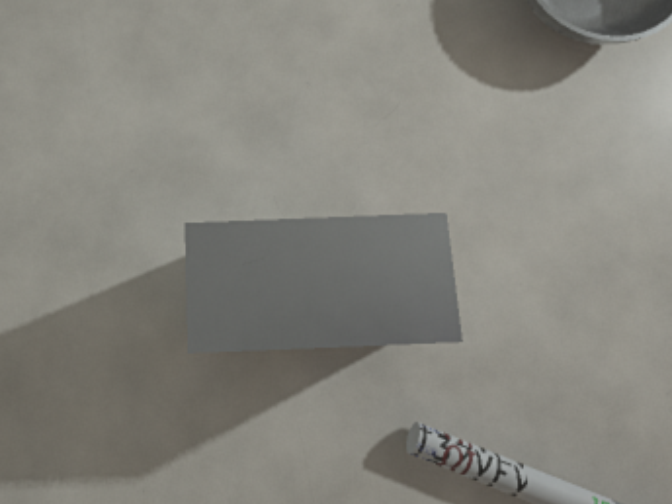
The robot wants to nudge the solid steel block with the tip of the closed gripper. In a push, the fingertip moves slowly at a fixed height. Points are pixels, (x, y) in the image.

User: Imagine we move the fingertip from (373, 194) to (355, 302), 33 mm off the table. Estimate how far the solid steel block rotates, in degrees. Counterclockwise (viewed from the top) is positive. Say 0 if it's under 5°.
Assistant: -33

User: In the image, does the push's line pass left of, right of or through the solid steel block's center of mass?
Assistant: Right of it

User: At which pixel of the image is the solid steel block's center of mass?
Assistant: (306, 288)

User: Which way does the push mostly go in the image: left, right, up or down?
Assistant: down
